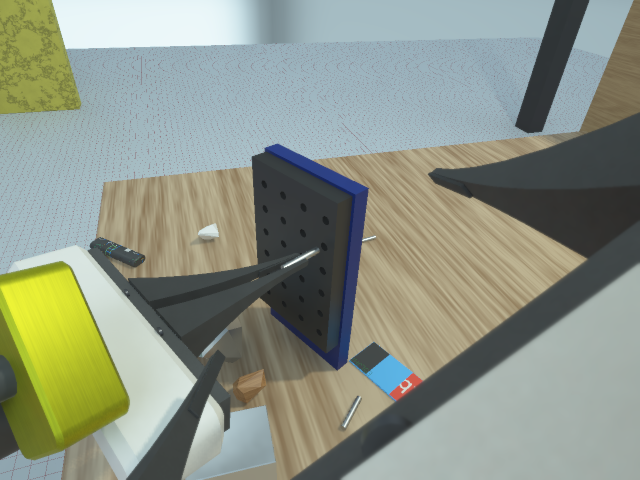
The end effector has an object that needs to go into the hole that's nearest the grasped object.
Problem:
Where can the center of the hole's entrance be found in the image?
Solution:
(324, 246)

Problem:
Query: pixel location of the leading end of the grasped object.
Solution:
(317, 249)

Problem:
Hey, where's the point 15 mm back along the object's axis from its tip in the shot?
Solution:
(300, 259)

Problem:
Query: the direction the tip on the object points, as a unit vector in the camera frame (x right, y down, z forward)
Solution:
[0.71, -0.38, 0.59]

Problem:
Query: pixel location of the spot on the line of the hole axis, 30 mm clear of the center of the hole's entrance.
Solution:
(290, 265)

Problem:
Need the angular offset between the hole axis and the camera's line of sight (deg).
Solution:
54.2

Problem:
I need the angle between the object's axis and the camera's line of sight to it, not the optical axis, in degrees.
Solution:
55.2

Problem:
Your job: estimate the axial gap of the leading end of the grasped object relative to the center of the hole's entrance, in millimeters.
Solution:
6

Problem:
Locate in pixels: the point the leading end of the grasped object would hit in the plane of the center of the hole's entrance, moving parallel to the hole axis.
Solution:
(323, 246)

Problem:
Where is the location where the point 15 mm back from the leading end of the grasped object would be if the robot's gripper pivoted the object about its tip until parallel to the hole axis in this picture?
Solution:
(300, 259)

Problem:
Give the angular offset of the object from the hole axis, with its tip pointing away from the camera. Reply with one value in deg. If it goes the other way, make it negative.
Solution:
0.1

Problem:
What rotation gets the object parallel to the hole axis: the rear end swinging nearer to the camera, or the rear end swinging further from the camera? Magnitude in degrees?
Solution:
0.1° further

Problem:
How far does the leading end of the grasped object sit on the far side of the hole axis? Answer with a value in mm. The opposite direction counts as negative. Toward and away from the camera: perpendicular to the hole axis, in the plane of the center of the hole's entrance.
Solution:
0

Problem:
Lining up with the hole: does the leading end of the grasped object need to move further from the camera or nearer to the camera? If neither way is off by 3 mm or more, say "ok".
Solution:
ok
